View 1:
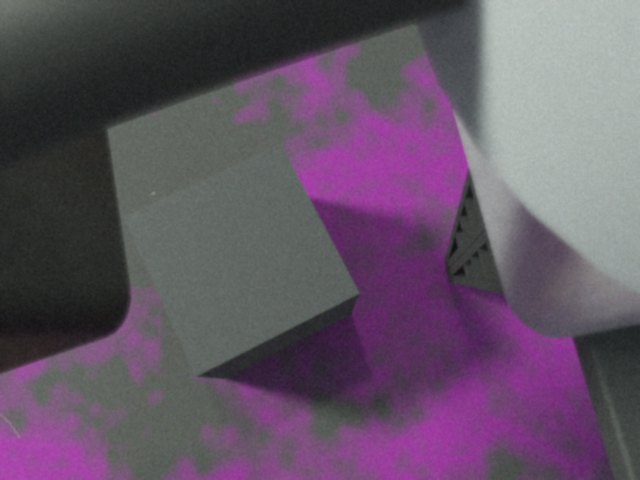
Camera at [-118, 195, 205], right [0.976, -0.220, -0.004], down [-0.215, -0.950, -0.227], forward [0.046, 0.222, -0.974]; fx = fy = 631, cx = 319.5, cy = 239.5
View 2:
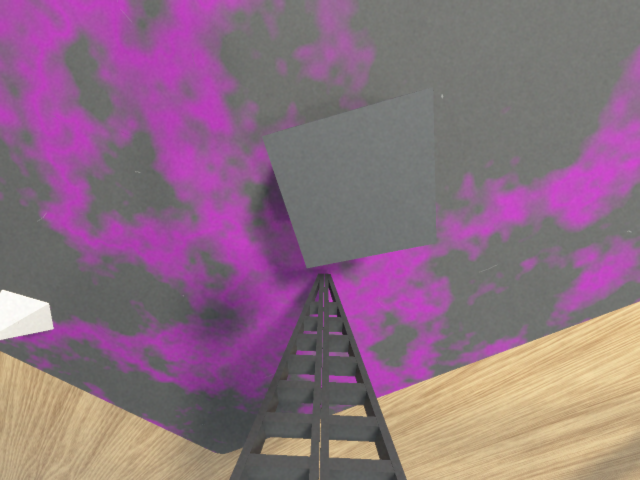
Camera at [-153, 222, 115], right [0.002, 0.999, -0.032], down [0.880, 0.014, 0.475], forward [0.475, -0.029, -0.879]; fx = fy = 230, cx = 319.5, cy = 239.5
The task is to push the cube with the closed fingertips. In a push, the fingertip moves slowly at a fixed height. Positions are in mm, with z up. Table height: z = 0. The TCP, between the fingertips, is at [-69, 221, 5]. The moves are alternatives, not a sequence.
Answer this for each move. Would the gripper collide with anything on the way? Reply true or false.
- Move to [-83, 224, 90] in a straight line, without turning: false
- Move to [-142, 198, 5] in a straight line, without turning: true
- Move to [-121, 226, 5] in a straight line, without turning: true
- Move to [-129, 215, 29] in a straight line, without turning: true
